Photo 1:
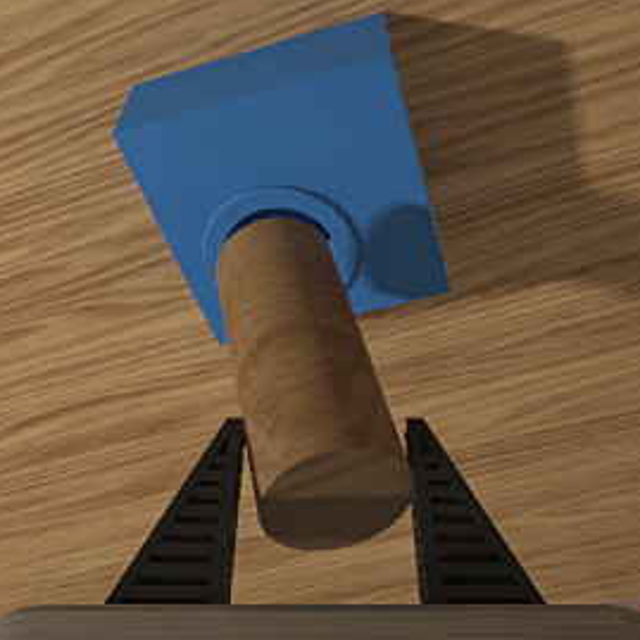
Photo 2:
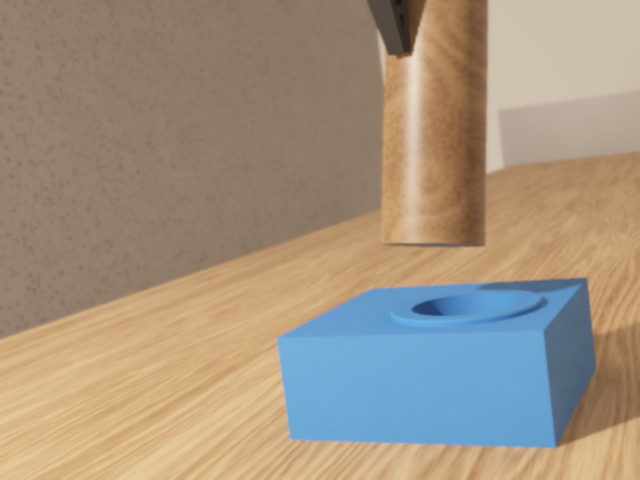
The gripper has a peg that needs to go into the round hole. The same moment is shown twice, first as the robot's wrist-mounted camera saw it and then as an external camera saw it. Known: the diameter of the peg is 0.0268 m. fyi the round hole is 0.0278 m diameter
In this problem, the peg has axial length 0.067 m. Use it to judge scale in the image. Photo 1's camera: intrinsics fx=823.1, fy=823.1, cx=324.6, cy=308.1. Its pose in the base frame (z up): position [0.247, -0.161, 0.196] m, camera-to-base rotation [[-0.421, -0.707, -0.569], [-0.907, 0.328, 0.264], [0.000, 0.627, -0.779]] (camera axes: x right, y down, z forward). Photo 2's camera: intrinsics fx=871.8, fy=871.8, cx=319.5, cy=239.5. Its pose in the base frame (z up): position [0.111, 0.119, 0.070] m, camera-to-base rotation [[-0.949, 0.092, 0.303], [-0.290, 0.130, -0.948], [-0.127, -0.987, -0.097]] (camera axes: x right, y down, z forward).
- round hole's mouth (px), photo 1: (279, 255)
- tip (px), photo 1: (274, 267)
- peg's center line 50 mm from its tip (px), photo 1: (317, 428)
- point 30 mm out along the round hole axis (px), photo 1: (273, 334)
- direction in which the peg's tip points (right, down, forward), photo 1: [-0.20, -0.63, 0.75]
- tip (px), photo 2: (433, 245)
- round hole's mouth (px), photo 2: (465, 303)
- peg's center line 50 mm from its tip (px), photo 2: (436, 54)
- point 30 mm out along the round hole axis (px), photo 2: (452, 187)
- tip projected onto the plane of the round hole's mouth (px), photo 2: (439, 303)
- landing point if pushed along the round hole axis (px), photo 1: (277, 229)

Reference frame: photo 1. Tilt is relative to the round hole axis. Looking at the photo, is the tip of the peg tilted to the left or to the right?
To the left.

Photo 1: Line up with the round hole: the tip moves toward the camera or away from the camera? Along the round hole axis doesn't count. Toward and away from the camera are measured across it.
away
